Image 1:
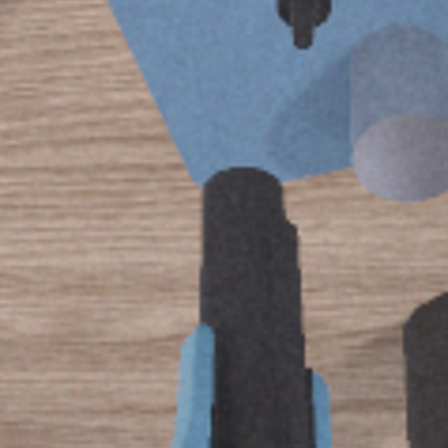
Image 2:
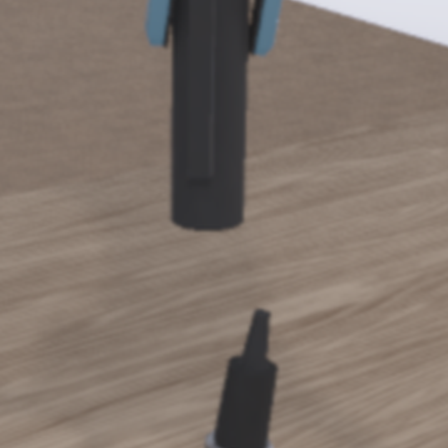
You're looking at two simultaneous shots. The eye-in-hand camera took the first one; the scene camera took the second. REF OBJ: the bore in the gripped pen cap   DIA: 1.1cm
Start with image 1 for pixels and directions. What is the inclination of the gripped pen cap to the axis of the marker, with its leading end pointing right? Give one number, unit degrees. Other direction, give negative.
-4
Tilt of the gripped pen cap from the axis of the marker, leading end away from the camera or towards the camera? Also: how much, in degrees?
Towards, 7 degrees
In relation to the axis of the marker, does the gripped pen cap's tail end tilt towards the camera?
No
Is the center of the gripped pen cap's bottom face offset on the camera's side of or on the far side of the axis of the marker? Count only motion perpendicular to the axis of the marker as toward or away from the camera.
Far side
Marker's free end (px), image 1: [303, 41]
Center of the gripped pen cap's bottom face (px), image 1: [242, 193]
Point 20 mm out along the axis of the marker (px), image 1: [301, 123]
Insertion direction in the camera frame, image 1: [0.05, -0.69, 0.72]
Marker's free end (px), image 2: [262, 312]
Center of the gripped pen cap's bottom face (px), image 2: [207, 221]
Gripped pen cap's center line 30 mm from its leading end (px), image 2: [209, 57]
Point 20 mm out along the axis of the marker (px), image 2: [281, 201]
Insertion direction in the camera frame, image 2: [-0.12, 0.89, 0.44]
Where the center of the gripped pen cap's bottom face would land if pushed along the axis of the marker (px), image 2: [202, 252]
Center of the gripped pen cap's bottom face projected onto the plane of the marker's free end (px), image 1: [245, 168]
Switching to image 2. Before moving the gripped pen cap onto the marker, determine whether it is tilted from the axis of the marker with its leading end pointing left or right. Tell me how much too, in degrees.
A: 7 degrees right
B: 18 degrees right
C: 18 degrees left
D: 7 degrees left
A
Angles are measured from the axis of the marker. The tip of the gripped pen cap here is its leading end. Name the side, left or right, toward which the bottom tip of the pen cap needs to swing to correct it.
left
